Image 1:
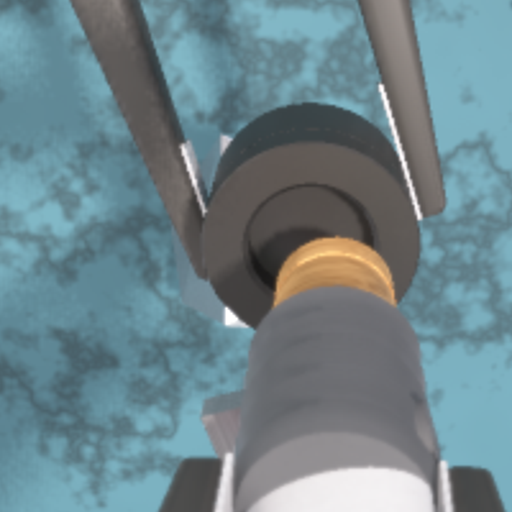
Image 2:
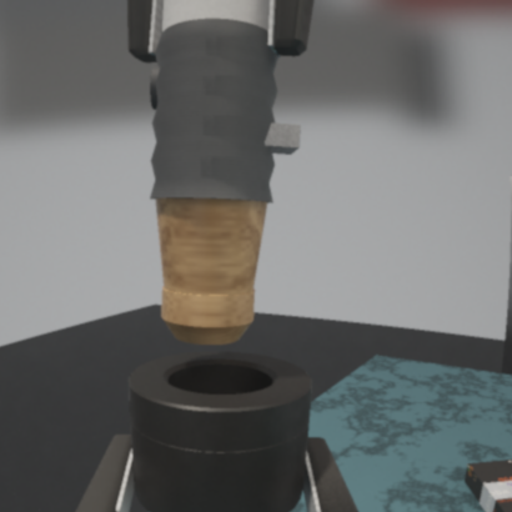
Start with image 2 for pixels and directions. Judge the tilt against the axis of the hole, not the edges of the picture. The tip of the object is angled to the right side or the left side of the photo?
It is angled to the left side.
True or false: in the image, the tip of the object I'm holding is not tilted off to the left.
False
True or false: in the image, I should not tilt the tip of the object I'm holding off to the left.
True
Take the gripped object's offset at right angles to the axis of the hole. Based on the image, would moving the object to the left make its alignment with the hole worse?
Yes
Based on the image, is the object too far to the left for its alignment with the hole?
Yes
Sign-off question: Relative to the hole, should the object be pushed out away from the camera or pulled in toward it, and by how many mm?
In toward the camera, 3.6 mm
